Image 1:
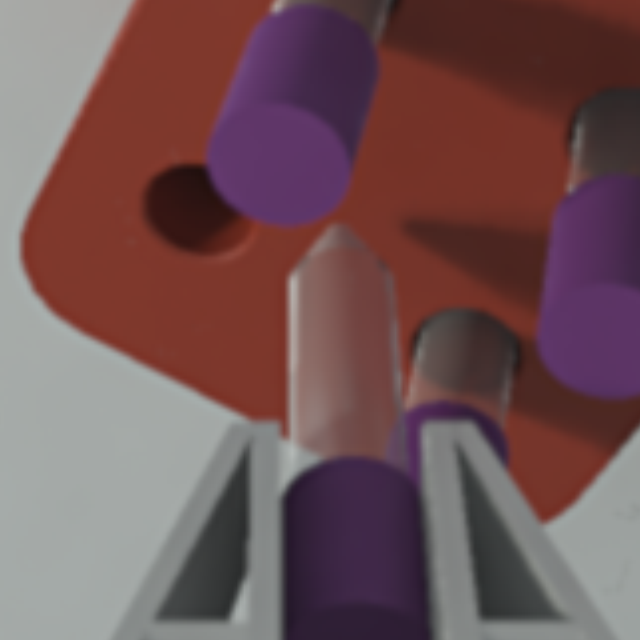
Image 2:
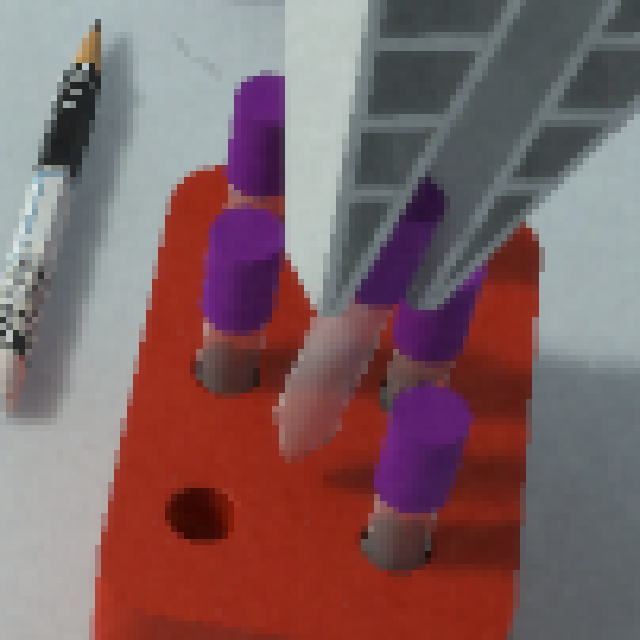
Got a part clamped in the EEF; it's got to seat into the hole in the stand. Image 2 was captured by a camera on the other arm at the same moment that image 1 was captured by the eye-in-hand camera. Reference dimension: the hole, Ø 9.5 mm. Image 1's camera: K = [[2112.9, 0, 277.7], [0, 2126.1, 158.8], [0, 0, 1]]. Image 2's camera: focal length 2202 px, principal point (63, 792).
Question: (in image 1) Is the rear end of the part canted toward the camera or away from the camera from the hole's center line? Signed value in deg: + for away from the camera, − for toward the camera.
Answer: -2.9
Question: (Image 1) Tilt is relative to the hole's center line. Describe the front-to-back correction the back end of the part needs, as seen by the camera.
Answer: Leaning away from the camera
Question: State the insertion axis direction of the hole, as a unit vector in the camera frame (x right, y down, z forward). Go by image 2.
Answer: [-0.04, 0.52, 0.85]
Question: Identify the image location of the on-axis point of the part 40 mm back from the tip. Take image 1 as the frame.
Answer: (353, 589)
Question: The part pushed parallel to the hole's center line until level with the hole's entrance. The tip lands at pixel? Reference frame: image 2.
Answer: (285, 478)
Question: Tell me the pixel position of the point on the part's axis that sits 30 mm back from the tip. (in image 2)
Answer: (362, 294)
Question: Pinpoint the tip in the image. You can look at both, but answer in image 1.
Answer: (339, 233)
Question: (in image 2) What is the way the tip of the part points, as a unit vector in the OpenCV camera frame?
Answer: [-0.22, 0.55, 0.80]
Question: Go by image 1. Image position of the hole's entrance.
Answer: (199, 213)
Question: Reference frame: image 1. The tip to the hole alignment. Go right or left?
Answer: left
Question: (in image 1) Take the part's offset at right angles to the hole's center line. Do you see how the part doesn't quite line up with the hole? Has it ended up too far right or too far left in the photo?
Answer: It's ended up too far right.
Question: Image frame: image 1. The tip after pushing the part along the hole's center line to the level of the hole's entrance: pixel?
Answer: (347, 204)
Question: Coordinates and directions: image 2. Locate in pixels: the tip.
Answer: (289, 457)
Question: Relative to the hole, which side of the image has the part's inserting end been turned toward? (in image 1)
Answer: Left
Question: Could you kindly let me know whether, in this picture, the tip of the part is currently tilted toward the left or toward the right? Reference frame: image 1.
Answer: The tip is tilted toward the left.
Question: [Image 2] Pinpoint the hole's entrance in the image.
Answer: (203, 512)
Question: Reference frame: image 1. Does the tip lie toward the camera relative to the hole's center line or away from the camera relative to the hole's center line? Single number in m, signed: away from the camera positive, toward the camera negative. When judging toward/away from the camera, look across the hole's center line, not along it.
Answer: -0.0059
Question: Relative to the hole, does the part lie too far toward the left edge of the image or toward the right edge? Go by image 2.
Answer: It lies too far toward the right edge.
